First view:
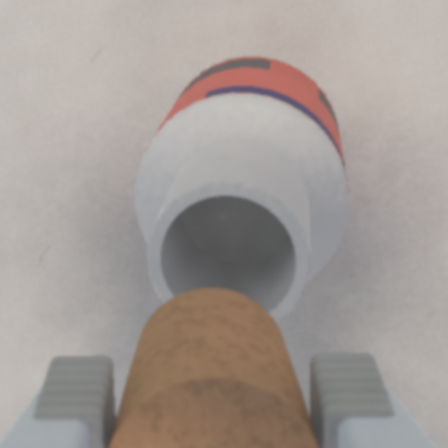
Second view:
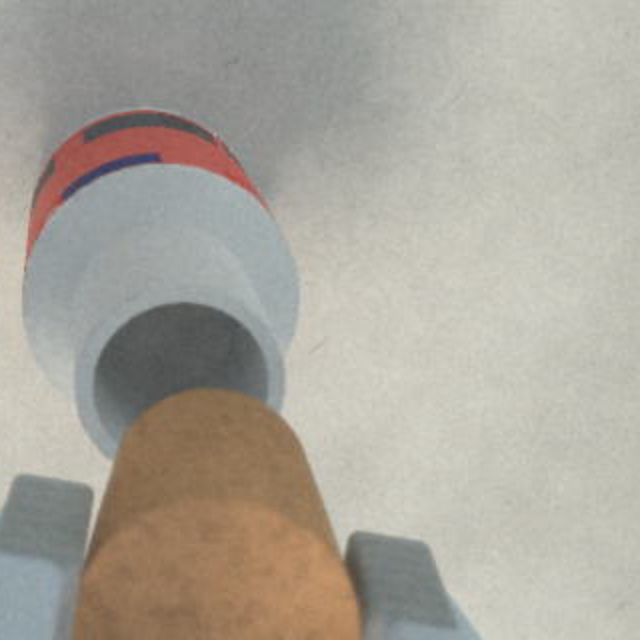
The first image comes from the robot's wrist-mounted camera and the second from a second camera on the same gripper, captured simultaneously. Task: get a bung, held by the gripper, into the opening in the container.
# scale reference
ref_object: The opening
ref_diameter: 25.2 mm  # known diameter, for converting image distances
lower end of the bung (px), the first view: (211, 358)
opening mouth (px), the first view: (227, 260)
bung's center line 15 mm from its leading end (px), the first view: (212, 410)
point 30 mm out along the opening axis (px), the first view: (212, 331)
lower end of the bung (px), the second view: (210, 481)
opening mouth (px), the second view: (181, 386)
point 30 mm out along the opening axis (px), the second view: (203, 485)
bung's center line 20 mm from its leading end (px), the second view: (213, 570)
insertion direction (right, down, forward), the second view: [-0.06, -0.21, 0.97]
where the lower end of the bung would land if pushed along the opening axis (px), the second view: (183, 370)
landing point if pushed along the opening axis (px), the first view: (228, 273)
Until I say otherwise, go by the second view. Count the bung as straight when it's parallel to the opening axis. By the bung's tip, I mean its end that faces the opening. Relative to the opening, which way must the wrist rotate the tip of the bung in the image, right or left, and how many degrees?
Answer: Left, 5 degrees
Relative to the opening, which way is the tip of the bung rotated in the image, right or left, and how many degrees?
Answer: Right, 5 degrees
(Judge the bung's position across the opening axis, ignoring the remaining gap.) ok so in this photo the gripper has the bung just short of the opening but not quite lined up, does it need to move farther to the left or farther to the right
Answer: farther to the left
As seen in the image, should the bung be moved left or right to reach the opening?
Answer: Left
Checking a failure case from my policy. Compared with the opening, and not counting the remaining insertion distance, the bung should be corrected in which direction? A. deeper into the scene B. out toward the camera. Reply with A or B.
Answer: A
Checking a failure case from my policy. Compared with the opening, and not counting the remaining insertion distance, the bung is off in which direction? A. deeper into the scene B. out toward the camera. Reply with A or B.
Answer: B
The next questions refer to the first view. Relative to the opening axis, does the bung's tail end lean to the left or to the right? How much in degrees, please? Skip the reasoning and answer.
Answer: 6° right
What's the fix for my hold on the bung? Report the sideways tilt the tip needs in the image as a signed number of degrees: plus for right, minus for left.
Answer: 6°
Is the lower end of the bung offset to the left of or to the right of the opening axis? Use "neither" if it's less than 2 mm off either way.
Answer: neither
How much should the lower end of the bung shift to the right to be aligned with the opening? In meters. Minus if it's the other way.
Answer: -0.0006
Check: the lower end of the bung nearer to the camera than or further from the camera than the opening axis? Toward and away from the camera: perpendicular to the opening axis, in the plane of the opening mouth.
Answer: further
